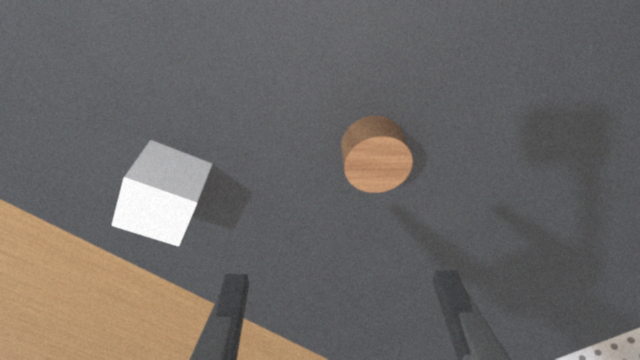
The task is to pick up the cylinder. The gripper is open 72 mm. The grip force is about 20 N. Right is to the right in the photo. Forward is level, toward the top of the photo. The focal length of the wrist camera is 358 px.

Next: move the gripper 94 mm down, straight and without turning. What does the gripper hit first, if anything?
Nothing
